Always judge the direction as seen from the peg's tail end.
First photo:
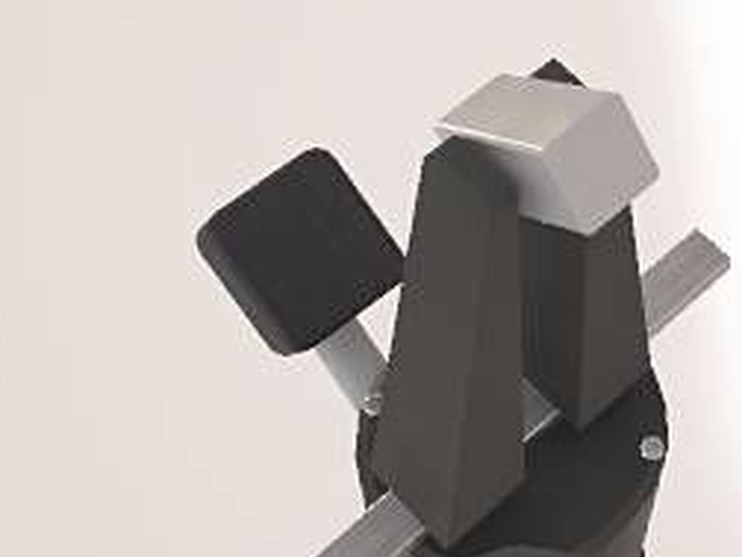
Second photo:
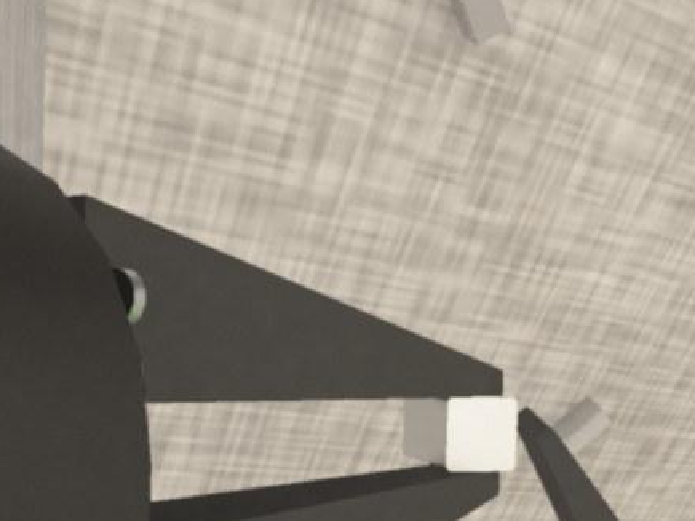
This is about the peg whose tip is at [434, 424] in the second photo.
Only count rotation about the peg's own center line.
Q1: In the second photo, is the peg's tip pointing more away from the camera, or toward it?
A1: Away
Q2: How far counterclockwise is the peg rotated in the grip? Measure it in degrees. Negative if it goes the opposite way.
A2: 0
